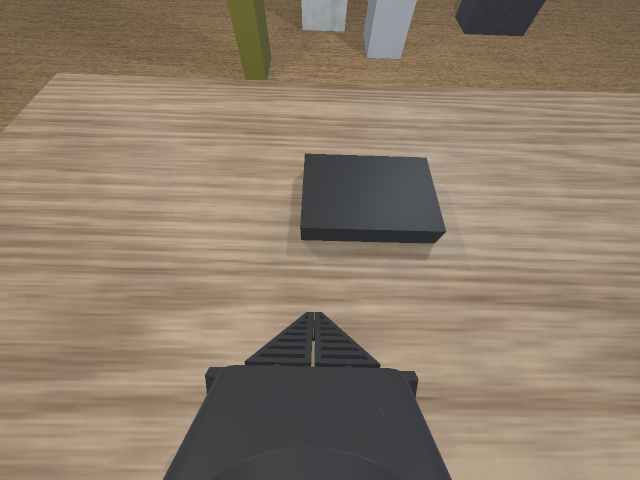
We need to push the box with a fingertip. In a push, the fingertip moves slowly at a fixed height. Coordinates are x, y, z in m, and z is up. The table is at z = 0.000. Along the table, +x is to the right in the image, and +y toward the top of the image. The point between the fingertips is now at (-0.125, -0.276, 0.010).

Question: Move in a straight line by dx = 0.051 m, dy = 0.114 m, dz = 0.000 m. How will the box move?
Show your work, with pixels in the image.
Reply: The push goes from (314, 317) to (368, 194).
In the image, it goes mostly up.
The center of mass is at (367, 196).
The push's line passes through the center of mass.
Pushing up, through the center of mass, slides it with almost no turn.
Answer: It slides along with almost no turn.

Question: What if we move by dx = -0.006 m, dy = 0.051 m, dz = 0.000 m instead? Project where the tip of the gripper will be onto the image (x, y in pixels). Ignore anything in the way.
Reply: (307, 253)

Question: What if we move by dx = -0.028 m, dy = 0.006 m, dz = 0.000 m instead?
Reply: (277, 308)

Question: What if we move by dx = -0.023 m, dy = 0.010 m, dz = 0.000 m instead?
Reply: (282, 304)

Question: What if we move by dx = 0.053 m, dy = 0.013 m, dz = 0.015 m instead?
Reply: (389, 294)

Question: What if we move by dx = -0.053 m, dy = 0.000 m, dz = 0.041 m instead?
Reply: (222, 304)

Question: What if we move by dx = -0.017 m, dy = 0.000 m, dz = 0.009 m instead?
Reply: (289, 315)
